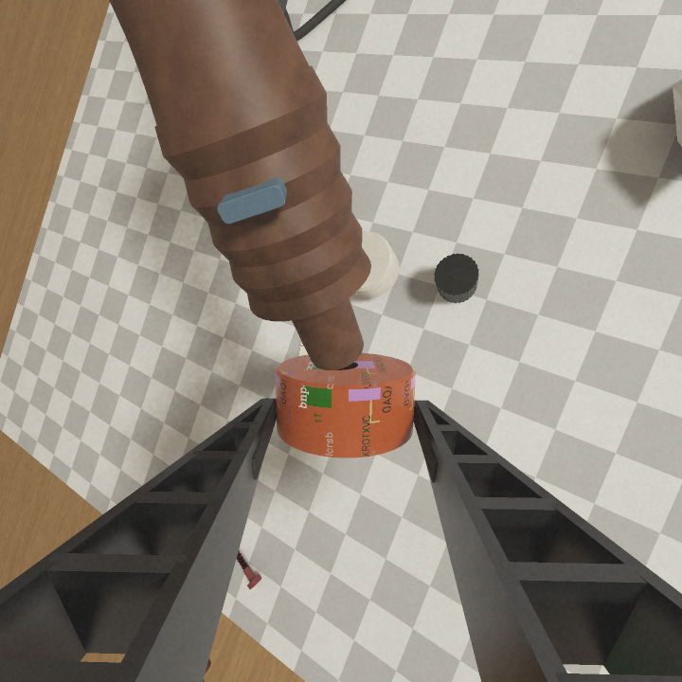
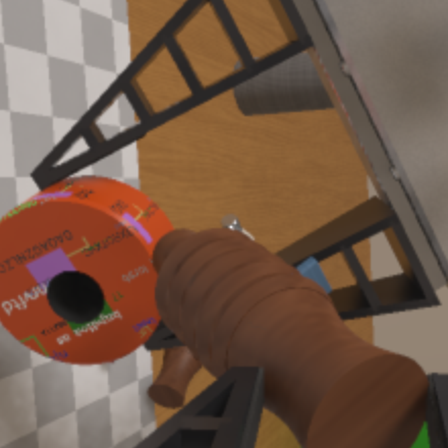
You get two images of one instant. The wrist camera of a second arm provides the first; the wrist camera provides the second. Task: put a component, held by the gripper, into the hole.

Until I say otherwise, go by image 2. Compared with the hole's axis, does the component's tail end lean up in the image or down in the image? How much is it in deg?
2 degrees down

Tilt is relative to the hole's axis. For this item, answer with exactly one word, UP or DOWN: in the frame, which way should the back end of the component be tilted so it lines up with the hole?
UP

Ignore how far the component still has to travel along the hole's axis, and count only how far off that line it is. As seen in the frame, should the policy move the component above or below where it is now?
Below

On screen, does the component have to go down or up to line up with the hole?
Down

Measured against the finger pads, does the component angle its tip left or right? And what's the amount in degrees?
35 degrees left
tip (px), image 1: [337, 351]
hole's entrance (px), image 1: [336, 364]
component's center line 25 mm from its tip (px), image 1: [303, 268]
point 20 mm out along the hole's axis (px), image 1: [336, 312]
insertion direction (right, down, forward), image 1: [-0.01, 0.99, 0.17]
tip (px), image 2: [178, 254]
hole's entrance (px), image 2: [75, 297]
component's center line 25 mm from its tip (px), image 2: [219, 290]
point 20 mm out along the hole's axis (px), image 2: [47, 329]
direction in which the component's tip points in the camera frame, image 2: [-0.55, -0.34, 0.76]
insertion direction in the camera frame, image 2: [0.02, -0.37, 0.93]
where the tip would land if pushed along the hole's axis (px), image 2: [189, 237]
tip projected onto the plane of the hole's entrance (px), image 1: [337, 398]
